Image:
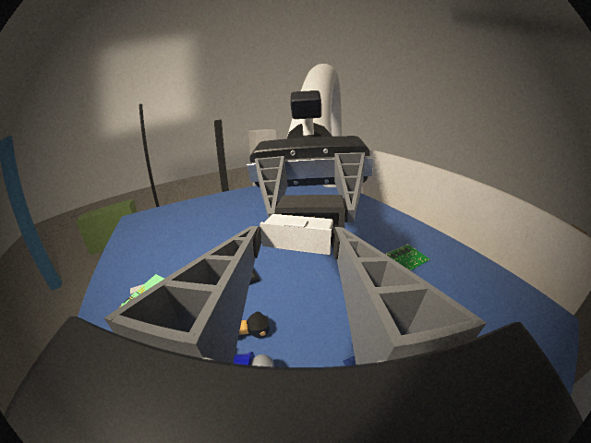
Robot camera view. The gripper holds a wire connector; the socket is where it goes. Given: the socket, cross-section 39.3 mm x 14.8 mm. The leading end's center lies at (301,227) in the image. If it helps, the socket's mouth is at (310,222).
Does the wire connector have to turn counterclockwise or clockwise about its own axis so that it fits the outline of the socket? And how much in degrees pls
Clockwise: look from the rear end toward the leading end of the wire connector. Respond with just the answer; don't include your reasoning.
Counterclockwise, 2°
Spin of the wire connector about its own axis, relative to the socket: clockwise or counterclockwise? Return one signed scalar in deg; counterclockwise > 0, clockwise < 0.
-2
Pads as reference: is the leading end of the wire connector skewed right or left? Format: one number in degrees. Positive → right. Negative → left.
16
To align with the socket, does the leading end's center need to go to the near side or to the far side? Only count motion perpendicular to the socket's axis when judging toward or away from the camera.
Far side
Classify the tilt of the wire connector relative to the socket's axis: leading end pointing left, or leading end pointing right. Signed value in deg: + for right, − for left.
8
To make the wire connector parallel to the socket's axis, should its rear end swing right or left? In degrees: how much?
Right, 8°
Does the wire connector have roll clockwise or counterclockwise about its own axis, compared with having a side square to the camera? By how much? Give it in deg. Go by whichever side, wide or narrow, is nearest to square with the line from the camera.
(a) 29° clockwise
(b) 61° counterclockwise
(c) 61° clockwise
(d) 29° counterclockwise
d
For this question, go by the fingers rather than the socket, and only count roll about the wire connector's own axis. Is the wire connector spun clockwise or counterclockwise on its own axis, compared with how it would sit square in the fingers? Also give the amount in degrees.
Counterclockwise, 2°
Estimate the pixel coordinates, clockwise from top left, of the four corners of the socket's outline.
(280,213), (339,212), (338,232), (282,232)
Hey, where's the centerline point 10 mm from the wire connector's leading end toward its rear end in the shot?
(297,234)
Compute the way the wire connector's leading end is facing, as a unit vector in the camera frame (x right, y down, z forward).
[0.28, -0.39, 0.88]
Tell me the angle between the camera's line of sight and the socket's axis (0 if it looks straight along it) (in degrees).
25°
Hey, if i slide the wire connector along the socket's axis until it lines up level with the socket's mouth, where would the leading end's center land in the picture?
(303,218)
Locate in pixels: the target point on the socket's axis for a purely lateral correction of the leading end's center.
(308,232)
